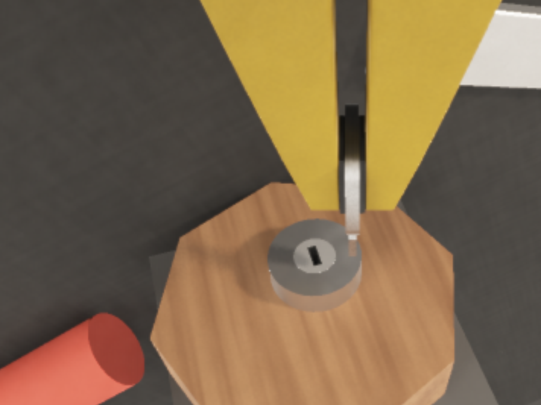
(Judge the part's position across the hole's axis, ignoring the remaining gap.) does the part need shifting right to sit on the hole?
no

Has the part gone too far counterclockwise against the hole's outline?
No

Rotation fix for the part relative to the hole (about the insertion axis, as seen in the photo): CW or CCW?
CCW

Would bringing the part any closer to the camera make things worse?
Yes

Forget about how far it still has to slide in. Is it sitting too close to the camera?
Yes

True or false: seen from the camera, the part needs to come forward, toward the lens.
False
